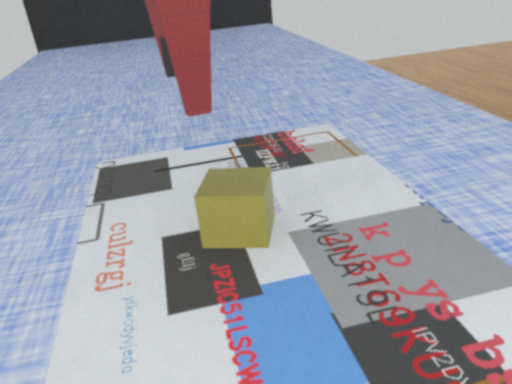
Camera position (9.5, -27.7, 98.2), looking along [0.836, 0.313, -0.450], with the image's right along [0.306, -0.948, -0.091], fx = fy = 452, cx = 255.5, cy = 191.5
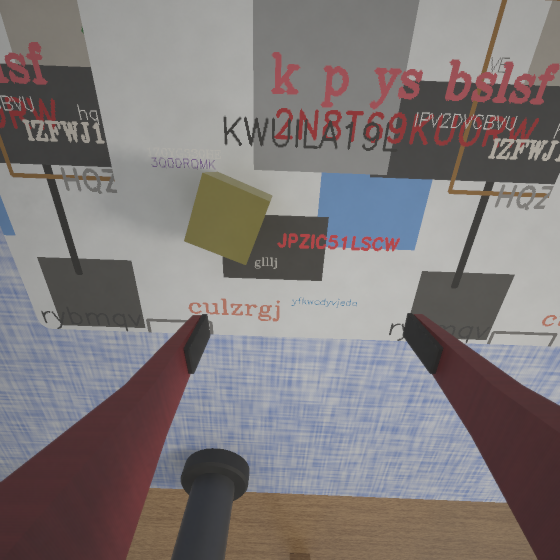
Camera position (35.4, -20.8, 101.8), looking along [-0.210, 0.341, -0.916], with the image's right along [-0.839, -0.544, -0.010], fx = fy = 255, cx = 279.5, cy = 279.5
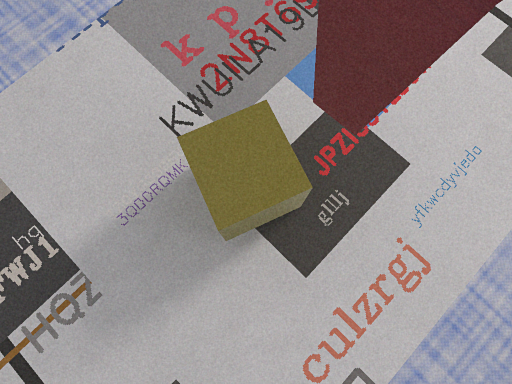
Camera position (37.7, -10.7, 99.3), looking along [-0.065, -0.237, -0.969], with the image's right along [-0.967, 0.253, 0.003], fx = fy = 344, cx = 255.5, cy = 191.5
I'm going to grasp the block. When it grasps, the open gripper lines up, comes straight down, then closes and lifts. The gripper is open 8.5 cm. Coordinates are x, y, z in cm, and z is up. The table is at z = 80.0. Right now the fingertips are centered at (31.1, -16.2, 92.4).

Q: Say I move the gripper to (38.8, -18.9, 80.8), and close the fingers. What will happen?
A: A finger catches its edge, and pushes it aside.

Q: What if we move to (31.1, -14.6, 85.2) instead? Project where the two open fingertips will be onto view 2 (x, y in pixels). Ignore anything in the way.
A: (225, 284) and (344, 284)

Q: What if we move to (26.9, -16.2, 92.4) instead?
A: (290, 366) and (471, 366)

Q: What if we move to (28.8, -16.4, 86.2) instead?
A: (265, 287) and (392, 286)

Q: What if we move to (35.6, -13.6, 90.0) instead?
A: (123, 294) and (285, 293)
